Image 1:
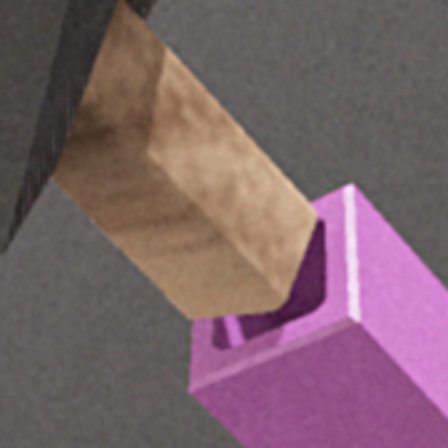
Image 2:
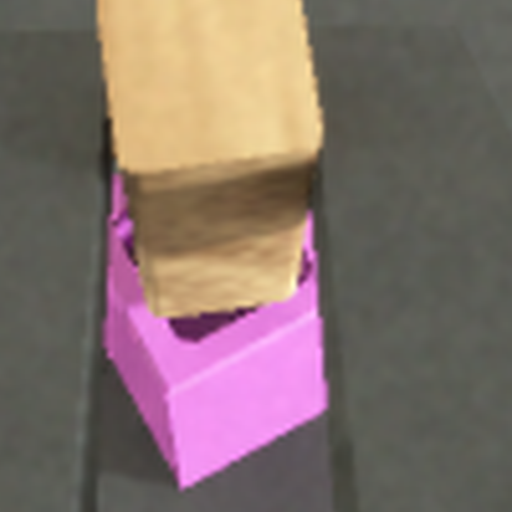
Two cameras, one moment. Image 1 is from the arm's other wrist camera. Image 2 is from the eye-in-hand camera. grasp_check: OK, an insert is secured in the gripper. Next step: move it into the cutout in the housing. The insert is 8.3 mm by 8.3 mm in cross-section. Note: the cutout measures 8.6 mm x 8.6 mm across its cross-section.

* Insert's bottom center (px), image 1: (251, 264)
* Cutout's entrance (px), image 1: (268, 283)
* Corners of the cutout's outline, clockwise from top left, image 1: (217, 262), (323, 213), (326, 306), (212, 354)
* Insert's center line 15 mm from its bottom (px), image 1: (111, 116)
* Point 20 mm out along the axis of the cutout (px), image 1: (82, 84)
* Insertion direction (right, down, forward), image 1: [0.66, 0.67, 0.33]
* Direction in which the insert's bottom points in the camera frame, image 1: [0.66, 0.67, 0.33]
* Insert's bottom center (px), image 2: (212, 236)
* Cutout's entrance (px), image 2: (212, 245)
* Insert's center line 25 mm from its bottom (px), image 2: (208, 98)
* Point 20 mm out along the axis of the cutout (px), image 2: (210, 144)
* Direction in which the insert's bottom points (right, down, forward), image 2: [0.01, 0.30, 0.95]
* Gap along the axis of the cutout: 2.0 mm
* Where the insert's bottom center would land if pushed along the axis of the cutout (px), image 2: (212, 245)
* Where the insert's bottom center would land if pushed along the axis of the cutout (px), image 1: (268, 283)
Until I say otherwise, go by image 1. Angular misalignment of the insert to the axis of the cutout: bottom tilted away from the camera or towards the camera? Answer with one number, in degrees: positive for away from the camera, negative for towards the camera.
0
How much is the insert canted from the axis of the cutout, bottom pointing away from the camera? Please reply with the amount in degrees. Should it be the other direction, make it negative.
0
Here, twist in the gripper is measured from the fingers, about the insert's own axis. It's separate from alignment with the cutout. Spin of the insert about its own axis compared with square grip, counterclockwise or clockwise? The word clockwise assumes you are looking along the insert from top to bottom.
Counterclockwise
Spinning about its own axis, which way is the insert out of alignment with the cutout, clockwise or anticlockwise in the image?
It's out clockwise.
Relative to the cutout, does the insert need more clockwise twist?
No.
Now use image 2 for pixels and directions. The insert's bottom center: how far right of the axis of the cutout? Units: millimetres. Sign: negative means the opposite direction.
0.0
